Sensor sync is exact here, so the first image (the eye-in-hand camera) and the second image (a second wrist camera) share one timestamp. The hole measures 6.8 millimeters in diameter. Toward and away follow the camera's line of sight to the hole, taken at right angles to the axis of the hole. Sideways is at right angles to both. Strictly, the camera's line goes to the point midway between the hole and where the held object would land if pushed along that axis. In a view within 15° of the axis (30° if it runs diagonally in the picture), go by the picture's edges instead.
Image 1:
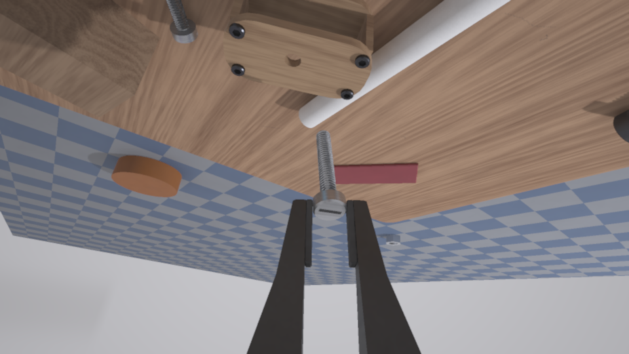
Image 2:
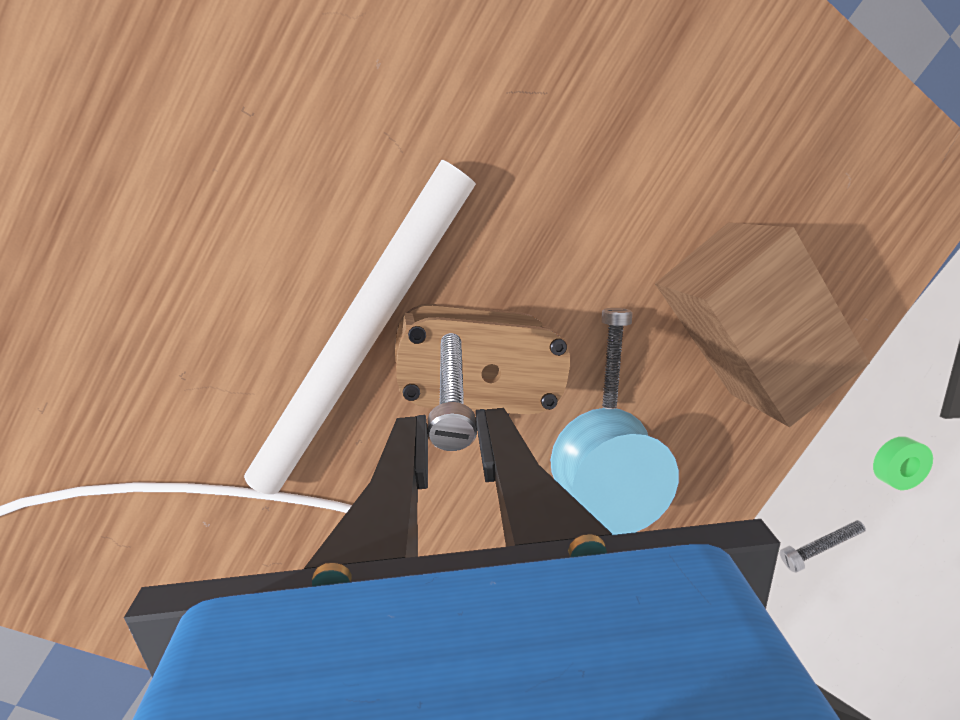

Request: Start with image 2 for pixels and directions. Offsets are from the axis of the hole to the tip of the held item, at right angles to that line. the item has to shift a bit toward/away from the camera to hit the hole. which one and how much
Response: away, 22.7 mm
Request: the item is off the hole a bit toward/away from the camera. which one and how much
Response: toward, 22.7 mm
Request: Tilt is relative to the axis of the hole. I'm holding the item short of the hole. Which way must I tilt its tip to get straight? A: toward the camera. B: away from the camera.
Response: B
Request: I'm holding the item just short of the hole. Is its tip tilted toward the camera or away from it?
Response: Toward the camera.
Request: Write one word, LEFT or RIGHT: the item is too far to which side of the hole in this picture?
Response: LEFT
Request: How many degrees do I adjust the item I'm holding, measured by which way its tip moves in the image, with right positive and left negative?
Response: -14°
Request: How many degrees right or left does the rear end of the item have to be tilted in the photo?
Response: 14° right.
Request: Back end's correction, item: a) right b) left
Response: a
